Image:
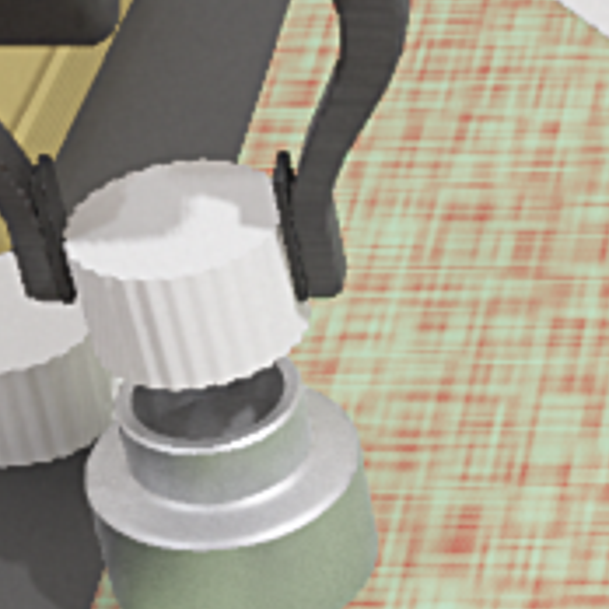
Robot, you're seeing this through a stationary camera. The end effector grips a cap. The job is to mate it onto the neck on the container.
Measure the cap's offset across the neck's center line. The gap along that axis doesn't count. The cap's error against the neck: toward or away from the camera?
Away

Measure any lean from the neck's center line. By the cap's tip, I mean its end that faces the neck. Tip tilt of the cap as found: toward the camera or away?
As found, the tip is tilted 4° toward the camera.

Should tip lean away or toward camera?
away

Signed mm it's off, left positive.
-1.7 mm

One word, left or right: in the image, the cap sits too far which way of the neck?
right

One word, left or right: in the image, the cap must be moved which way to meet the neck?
left

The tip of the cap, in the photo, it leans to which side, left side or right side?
right

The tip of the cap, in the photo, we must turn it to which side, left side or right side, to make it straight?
left
